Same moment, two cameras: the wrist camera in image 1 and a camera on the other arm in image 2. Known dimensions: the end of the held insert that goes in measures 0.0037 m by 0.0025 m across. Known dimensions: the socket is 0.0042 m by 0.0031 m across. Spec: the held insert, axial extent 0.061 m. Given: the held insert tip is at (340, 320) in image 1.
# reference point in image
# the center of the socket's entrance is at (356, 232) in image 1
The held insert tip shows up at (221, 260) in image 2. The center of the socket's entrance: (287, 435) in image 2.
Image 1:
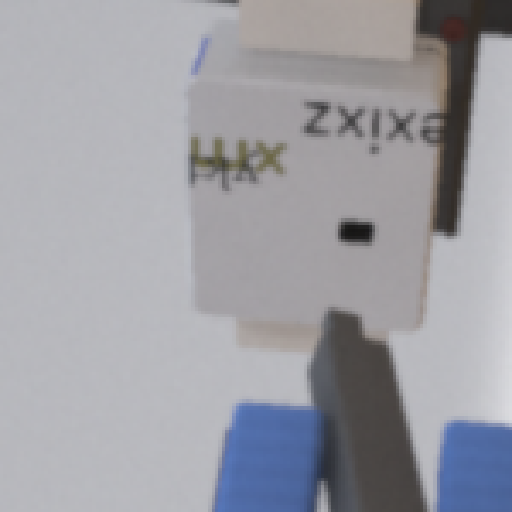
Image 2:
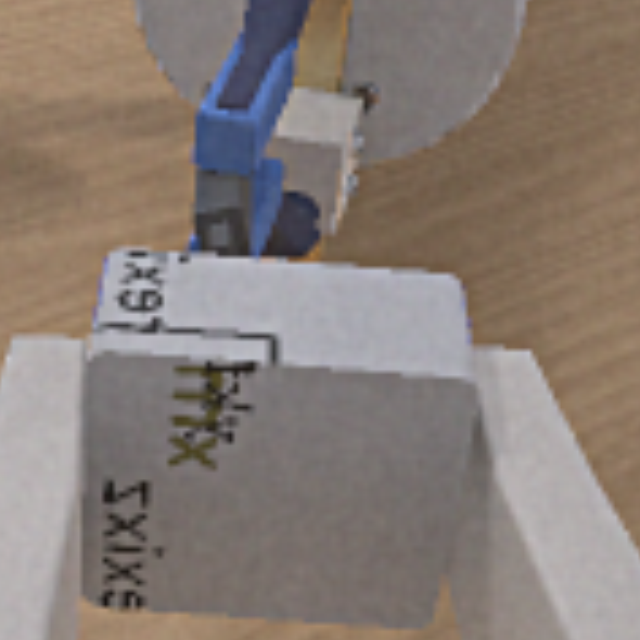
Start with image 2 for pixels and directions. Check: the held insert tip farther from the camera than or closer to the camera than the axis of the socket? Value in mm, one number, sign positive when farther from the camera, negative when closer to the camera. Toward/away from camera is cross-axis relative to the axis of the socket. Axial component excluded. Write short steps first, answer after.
Image 2: tip at (221, 260), socket at (287, 435)
Image 1: tip at (340, 320), socket at (356, 232)
Let g be the gap along the axis, d the offset away from image 2's camera, and s the offset to the right in image 2
s ≈ -7.9 mm
In image 2 it looks 20.0 mm out along the axis: 0.65 g - 0.76 d - 0.03 s = 20.0
In image 1 it looks -0.4 mm across the axis (right is positive): 1.0 d + 0.02 s = -0.4
Solving: g = 30.1 mm, d = -0.2 mm
Final answer: -0.2
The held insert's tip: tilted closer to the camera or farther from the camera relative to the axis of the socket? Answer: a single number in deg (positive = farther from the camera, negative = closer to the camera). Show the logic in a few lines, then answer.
Tip at (221, 260)
20 mm back along its center line: (223, 198)
If it were straight, that would be at (228, 172)
The difference has a component of 25.3 px farther from the camera
At about 6.75 px/mm, that's 25.3 / 6.75 = 3.7 mm
Its rear end leans asin(3.7 / 20) = 11° that way, so its tip points closer to the camera
Final answer: -11
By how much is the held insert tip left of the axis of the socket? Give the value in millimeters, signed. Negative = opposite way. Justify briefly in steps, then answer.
Tip at (221, 260), socket at (287, 435)
Gap along the axis ≈ 30.2 mm
Pushed straight in, it lands at (209, 429)
Its miss has a component of 78.2 px left
Scale that way ≈ 9.94 px/mm
Offset = 78.2 / 9.94 = 7.9 mm
Final answer: 7.9
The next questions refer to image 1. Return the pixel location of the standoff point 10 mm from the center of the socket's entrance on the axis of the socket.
(350, 277)
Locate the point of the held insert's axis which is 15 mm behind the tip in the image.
(358, 409)
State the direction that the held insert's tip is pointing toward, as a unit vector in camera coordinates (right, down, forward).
[-0.13, -0.65, 0.75]
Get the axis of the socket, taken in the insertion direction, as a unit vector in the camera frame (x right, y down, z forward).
[0.06, -0.66, 0.75]
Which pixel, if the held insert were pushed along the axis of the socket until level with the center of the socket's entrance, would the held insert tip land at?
(360, 175)
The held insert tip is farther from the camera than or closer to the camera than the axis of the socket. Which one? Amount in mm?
7.9 mm closer
